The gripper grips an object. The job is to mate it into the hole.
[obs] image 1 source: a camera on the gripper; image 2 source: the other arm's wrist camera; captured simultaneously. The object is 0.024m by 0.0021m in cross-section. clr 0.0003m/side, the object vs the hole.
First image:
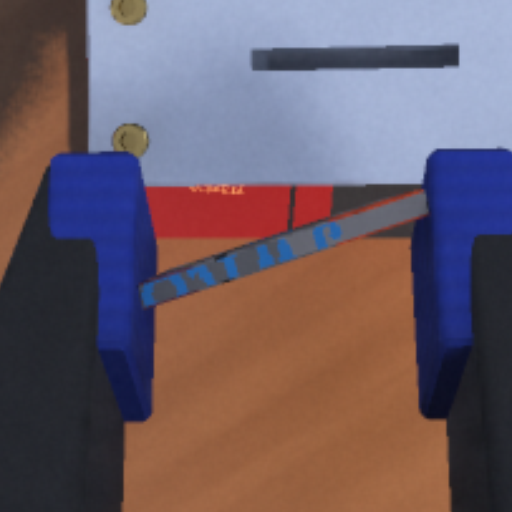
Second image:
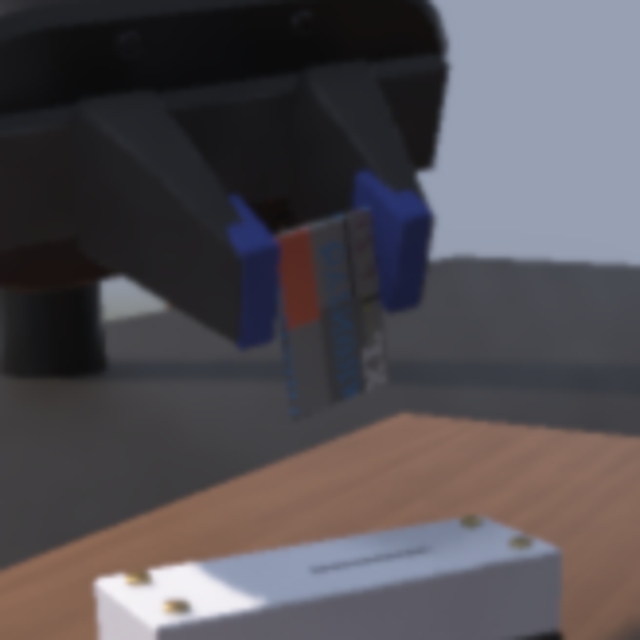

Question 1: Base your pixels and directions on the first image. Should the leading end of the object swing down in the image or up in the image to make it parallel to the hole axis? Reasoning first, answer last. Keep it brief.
Leading end at (283, 242)
30 mm back along its center line: (283, 248)
If it were straight, that would be at (229, 275)
The difference has a component of 26.8 px up in the image
At about 12.48 px/mm, that's 26.8 / 12.48 = 2.1 mm
Its back end leans asin(2.1 / 30) = 4° that way, so its leading end points down in the image
So: up
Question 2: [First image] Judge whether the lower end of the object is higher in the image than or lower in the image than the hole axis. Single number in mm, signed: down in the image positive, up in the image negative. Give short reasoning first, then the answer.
Leading end at (283, 242), hole at (354, 57)
Gap along the axis ≈ 24.7 mm
Pushed straight in, it lands at (314, 223)
Its miss has a component of 165.9 px down in the image
Scale that way ≈ 8.48 px/mm
Offset = 165.9 / 8.48 = 19.6 mm
So: 19.6
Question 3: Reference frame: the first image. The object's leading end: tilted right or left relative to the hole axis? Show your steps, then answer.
Leading end at (283, 242)
30 mm back along its center line: (283, 248)
If it were straight, that would be at (229, 275)
The difference has a component of 54.1 px right
At about 12.29 px/mm, that's 54.1 / 12.29 = 4.4 mm
Its back end leans asin(4.4 / 30) = 8° that way, so its leading end points left
So: left
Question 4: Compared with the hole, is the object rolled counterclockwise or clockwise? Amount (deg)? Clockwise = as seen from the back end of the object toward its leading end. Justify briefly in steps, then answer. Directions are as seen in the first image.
Across its leading end, its midline runs from (170, 279) to (396, 204)
Matched to the hole, that would run from (165, 243) to (402, 241)
So it's rolled about 18° counterclockwise
So: counterclockwise, 18 deg
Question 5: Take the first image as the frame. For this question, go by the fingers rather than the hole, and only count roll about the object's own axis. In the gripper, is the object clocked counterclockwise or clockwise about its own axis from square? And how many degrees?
counterclockwise, 18 deg
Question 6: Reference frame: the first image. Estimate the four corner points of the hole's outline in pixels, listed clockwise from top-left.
(251, 49), (459, 44), (459, 67), (251, 71)
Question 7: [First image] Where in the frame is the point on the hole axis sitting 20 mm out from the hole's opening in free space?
(335, 50)
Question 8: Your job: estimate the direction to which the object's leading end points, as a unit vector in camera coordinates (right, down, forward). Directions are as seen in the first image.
[0.01, 0.08, 1.00]
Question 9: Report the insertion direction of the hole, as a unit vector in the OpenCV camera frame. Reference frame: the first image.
[0.15, 0.01, 0.99]
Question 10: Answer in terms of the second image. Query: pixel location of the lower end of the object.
(342, 399)
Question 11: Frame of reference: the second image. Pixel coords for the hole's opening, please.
(372, 559)
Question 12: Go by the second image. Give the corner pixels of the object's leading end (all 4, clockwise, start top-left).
(291, 418), (381, 379), (389, 381), (299, 420)
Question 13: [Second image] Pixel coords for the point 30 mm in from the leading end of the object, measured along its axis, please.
(322, 234)
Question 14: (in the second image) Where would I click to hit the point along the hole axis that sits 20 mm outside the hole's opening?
(371, 448)
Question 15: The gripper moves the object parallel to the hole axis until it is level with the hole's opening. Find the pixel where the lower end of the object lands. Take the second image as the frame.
(344, 529)
